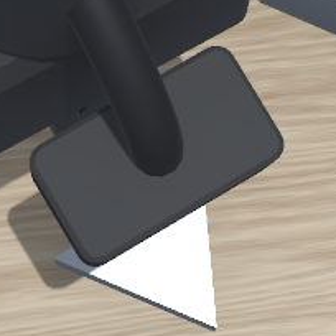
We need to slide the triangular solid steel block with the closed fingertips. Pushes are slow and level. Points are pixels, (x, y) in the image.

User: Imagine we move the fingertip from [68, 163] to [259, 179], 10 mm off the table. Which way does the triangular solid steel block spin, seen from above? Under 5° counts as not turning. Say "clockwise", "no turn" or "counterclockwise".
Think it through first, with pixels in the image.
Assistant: In the image, it goes mostly right.
The center of mass is at [157, 253].
The push's line passes above the center of mass.
Pushing right, above the center of mass, turns it clockwise.
Answer: clockwise
